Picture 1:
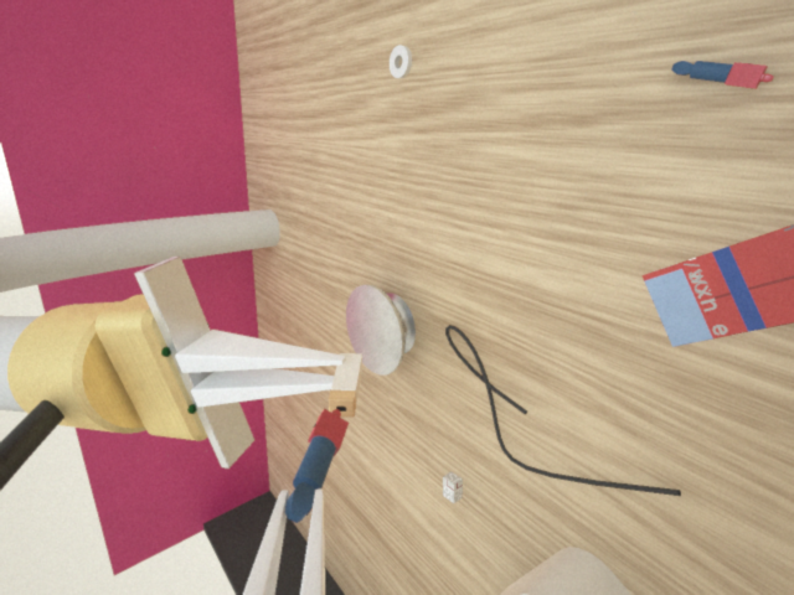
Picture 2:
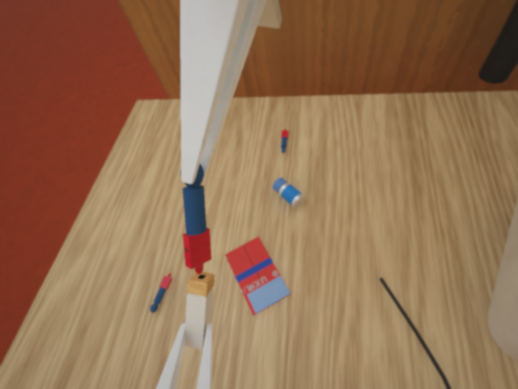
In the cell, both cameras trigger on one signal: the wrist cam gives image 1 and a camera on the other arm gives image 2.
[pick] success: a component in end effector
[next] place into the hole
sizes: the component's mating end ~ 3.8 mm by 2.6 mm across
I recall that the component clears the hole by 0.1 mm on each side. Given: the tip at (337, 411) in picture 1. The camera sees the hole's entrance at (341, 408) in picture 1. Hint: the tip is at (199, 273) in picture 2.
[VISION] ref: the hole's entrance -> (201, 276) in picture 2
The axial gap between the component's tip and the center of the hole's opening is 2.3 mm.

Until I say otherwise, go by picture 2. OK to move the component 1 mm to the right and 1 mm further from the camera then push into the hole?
No. Swing the component's back end 7° to the right and 3° further from the camera, pivoting on its tip. Roll it 30° anticlockwise, as seen from its back end. Then make that move, and guide it straight in.
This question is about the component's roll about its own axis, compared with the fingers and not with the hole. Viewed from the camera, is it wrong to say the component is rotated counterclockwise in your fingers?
Yes
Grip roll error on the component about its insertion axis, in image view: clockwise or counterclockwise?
clockwise
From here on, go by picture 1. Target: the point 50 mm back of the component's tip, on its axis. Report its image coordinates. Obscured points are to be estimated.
(294, 517)
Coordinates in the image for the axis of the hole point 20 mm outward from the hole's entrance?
(333, 447)
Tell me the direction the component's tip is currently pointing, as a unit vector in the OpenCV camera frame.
[0.12, -0.36, 0.93]
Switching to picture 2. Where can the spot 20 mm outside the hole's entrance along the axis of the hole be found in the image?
(204, 234)
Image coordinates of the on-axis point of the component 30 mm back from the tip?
(194, 208)
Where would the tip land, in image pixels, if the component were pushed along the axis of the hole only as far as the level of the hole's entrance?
(199, 277)
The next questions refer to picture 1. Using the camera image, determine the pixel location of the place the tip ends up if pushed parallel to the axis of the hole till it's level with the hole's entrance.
(338, 407)
